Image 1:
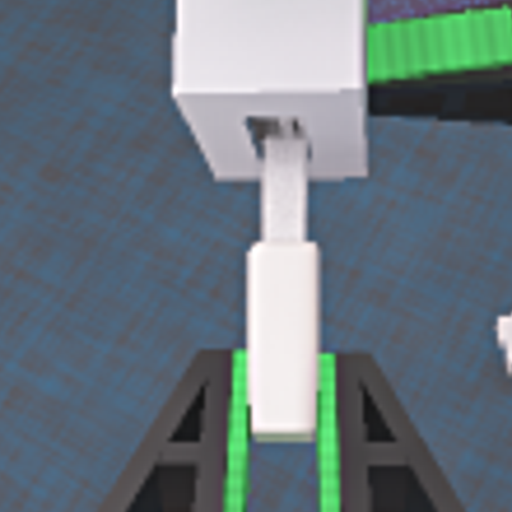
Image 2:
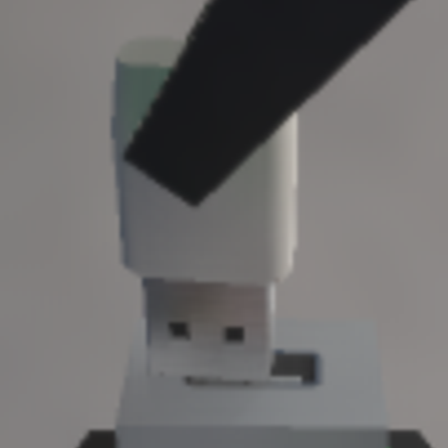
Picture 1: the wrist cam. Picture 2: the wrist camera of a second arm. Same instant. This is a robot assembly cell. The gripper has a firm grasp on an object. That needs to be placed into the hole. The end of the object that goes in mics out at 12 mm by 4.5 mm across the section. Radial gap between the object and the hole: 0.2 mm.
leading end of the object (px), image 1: (285, 155)
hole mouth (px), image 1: (280, 140)
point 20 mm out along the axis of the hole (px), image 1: (276, 321)
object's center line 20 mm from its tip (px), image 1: (284, 330)
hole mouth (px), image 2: (253, 368)
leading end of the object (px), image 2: (211, 366)
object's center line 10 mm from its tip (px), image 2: (209, 281)
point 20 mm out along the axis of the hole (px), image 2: (253, 184)
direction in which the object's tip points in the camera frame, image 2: [-0.01, 0.79, 0.61]
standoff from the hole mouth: 0.2 mm
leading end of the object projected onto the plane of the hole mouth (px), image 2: (211, 368)
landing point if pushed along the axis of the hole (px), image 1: (285, 154)
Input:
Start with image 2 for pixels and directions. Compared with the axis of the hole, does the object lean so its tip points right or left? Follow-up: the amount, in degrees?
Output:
1° left
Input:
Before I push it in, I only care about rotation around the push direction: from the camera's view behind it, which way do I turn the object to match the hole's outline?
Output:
Counterclockwise
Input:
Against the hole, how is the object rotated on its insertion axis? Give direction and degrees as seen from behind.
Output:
Clockwise 6°
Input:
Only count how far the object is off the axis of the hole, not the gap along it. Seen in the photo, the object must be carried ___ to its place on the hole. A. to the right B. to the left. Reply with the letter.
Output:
A
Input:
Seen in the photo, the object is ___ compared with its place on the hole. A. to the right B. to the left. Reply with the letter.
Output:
B
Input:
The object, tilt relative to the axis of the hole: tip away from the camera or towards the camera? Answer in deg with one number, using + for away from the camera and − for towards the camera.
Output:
1
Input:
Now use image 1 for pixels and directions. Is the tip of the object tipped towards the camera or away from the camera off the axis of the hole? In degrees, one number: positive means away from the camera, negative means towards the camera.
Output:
1
